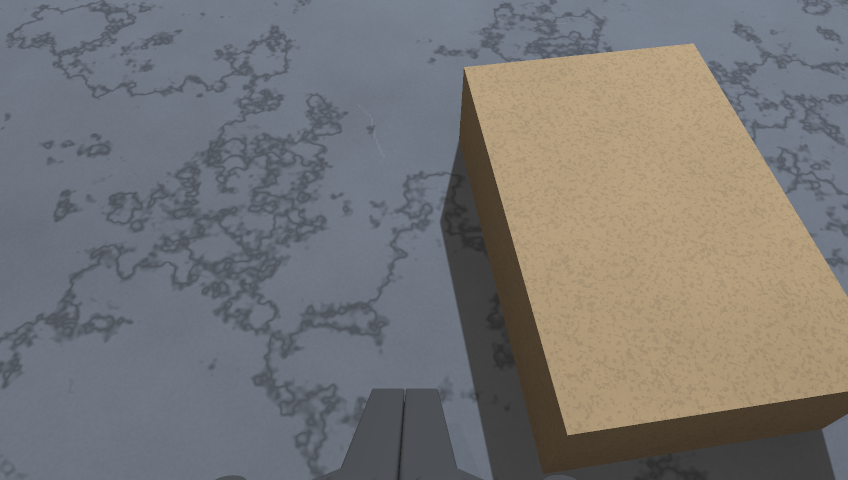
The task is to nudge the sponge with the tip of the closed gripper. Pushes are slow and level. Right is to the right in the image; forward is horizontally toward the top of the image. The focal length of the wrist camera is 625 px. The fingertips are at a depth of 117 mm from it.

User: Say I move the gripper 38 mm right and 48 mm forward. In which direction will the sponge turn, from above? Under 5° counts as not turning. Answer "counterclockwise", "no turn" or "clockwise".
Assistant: no turn
